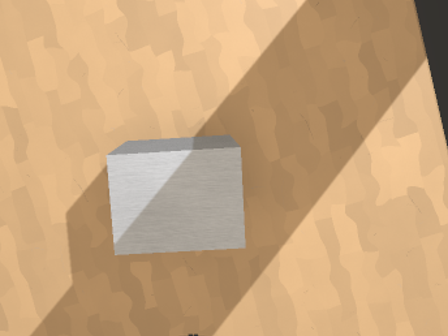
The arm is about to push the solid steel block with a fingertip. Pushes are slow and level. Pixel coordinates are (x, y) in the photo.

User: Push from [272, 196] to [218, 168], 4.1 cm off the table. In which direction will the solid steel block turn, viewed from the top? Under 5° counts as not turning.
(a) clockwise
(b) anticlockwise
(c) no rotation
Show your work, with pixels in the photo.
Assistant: In the photo, it goes mostly left.
The center of mass is at [178, 187].
The push's line passes above the center of mass.
Pushing left, above the center of mass, turns it counterclockwise.
Answer: b
